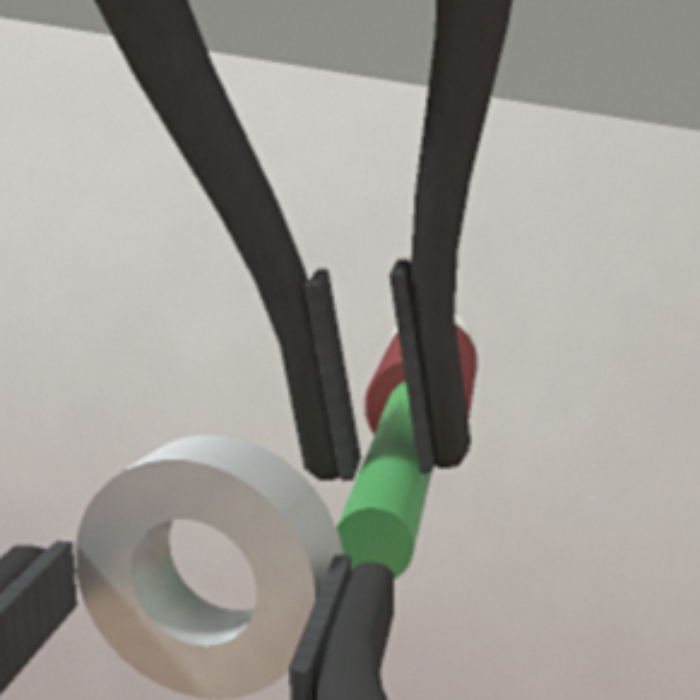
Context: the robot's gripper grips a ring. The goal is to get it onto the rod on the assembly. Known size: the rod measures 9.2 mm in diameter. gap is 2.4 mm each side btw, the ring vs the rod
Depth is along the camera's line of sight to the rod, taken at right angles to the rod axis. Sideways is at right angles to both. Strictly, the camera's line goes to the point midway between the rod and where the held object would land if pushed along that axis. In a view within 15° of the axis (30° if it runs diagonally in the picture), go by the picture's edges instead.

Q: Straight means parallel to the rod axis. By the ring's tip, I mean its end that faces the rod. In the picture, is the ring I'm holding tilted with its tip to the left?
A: No
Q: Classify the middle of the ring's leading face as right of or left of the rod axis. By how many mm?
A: Left, 14.1 mm
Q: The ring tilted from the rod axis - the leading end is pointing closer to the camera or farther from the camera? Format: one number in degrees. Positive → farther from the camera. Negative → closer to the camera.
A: -6
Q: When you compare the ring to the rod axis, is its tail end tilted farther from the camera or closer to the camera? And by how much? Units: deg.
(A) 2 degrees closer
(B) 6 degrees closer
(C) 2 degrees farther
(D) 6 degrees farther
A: D
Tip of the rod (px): [372, 546]
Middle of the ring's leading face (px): [228, 551]
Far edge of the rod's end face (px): [356, 580]
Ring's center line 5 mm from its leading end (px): [208, 569]
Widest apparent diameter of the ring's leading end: 246 px
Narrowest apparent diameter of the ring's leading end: 205 px
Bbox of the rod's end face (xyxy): [332, 508, 413, 584]
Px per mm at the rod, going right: 9.0
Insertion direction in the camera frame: [0.05, -0.34, 0.94]
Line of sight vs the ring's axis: 34 degrees
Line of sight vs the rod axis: 23 degrees
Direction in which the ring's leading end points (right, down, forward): [0.24, -0.34, 0.91]
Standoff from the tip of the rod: 3.5 mm
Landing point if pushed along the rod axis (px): [235, 540]
